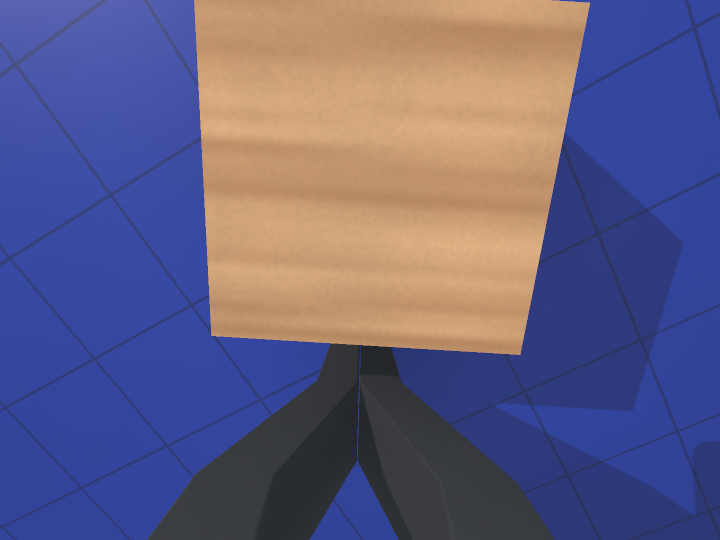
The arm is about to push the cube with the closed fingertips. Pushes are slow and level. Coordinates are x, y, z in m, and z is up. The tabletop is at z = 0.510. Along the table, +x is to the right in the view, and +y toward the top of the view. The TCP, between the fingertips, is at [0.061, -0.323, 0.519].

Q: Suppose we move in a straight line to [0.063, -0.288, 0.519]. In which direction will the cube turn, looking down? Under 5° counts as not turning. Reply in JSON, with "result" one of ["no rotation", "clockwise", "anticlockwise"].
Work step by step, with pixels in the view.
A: The push goes from [359, 371] to [368, 243].
In the view, it goes mostly up.
The center of mass is at [374, 172]. Projected to the push's height, it's at [373, 165].
The push's line passes through the center of mass.
Pushing up, through the center of mass, slides it with almost no turn.
Answer: {"result": "no rotation"}
